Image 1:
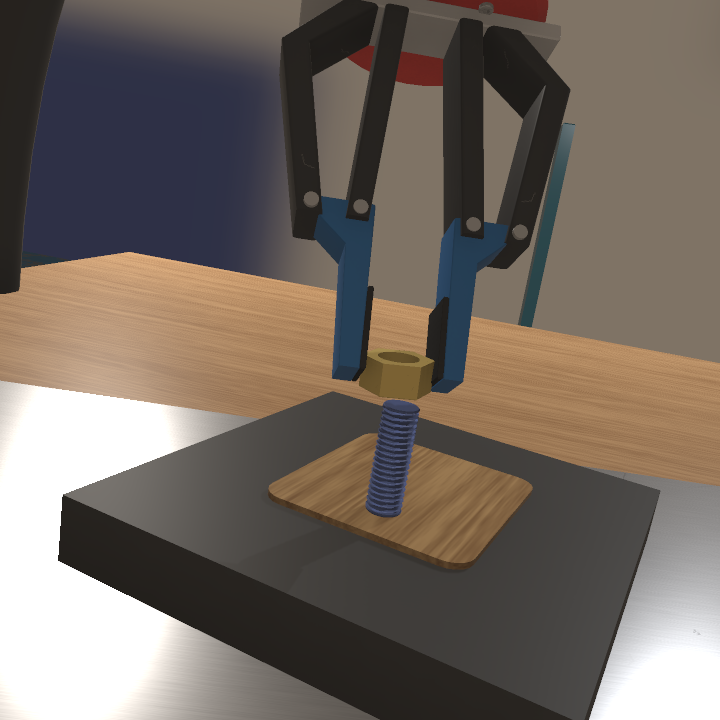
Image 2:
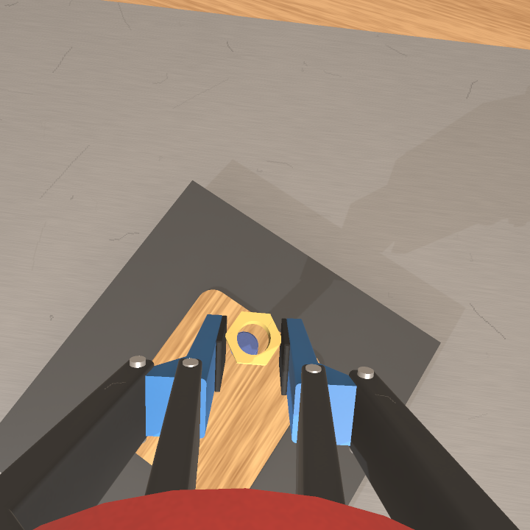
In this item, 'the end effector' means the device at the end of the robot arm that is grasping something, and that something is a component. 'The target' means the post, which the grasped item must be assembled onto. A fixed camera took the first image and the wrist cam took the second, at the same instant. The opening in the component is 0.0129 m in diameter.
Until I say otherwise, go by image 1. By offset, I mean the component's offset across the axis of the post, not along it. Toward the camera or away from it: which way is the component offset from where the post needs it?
Toward
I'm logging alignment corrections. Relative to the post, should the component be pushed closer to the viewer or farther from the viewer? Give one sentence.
It should be pushed farther from the viewer.
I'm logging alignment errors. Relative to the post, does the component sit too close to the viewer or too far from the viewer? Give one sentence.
It sits too close to the viewer.
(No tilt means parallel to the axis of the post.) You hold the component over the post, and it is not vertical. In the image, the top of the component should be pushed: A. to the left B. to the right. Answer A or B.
B
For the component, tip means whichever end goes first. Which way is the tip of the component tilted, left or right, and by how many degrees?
Right, 2 degrees
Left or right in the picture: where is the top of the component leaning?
Left
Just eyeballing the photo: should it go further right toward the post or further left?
It should go further right.
